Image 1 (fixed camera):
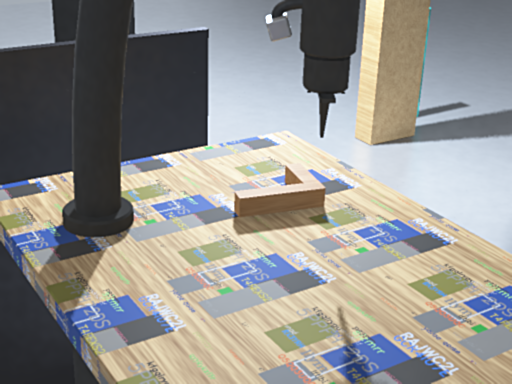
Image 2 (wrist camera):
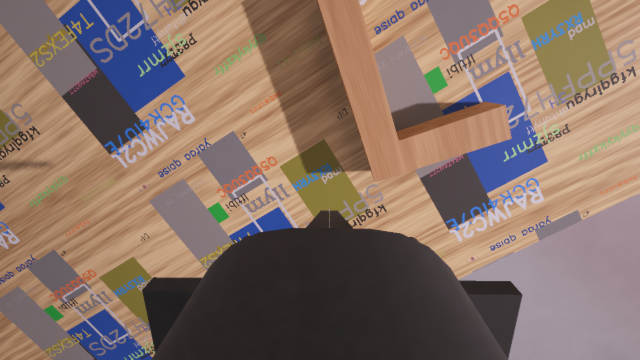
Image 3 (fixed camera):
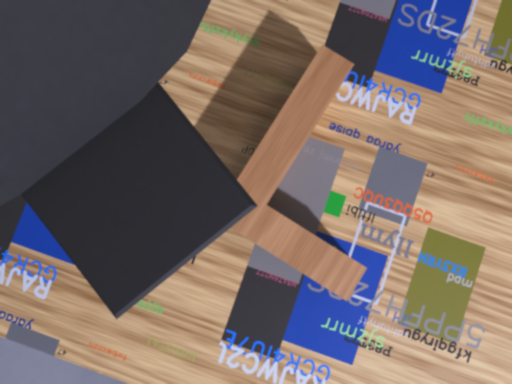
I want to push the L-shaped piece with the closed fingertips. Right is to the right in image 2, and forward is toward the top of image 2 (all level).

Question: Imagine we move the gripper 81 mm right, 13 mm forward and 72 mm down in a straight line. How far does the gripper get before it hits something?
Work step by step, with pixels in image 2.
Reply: Path of the gripper's tip: [329, 214] to [460, 149]
Height above the table: 112 mm to 40 mm
Nothing is in the way.
Answer: All the way
